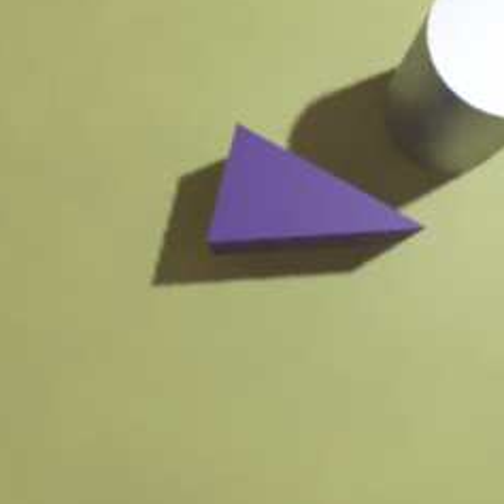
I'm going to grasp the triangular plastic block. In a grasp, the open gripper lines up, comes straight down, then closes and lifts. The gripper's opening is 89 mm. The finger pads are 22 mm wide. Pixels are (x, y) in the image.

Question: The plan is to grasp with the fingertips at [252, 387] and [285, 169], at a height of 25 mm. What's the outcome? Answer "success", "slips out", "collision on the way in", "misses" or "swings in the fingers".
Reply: collision on the way in
